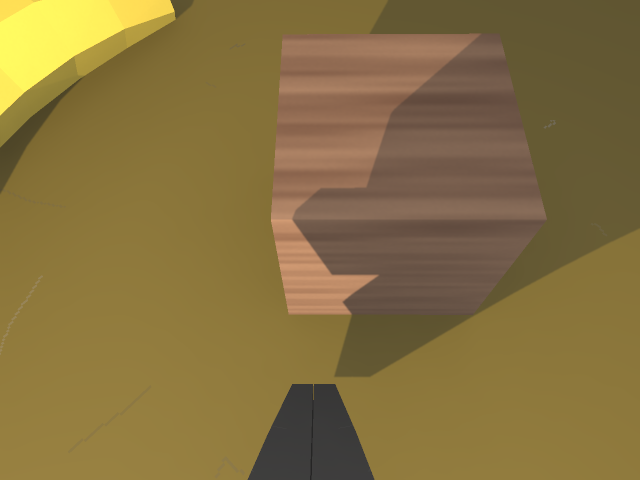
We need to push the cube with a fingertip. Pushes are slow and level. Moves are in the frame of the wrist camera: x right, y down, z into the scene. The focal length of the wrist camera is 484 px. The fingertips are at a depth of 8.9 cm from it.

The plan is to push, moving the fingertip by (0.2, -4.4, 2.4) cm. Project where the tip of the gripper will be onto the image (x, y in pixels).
(324, 189)

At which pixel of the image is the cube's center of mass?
(385, 185)

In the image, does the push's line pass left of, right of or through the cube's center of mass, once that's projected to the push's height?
Left of it

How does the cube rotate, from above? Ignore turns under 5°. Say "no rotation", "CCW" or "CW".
CW
